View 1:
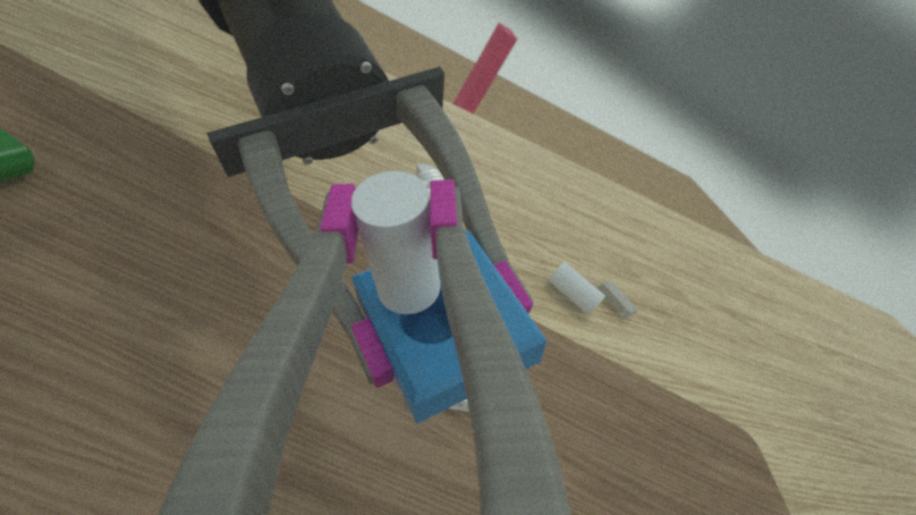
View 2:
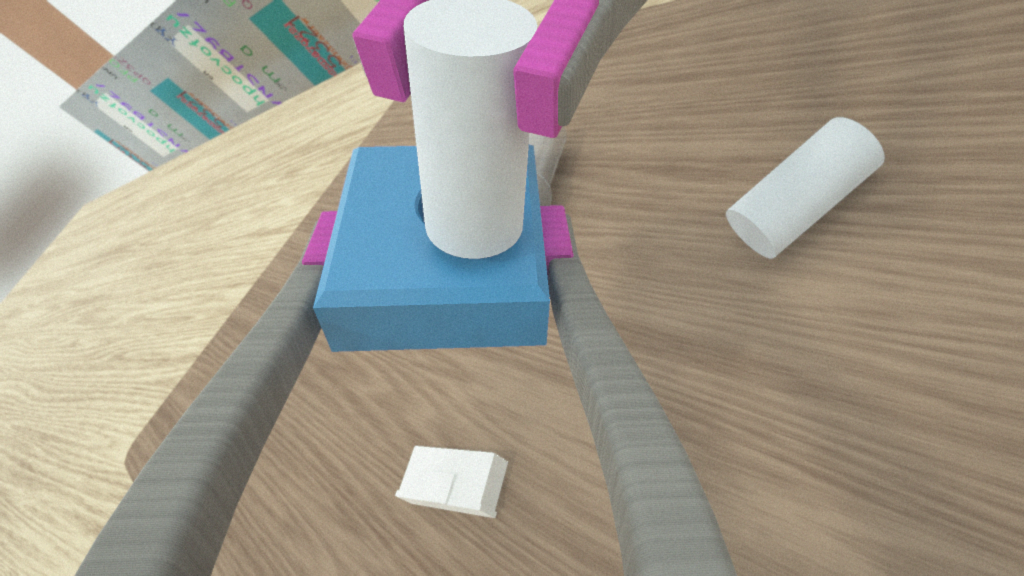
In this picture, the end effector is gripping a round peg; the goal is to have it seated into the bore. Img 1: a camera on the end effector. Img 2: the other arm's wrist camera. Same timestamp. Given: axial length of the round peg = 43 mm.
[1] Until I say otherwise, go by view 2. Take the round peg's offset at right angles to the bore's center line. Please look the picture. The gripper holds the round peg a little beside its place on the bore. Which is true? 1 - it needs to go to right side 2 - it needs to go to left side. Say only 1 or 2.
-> 2
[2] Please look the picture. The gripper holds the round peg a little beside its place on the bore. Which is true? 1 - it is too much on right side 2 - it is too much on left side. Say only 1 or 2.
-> 1
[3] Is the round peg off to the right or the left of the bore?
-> It's off to the right.
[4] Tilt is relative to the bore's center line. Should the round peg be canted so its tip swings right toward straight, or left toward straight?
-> Right
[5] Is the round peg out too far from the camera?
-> No
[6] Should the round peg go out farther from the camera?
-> Yes
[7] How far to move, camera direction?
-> 11.3 mm away from the camera.
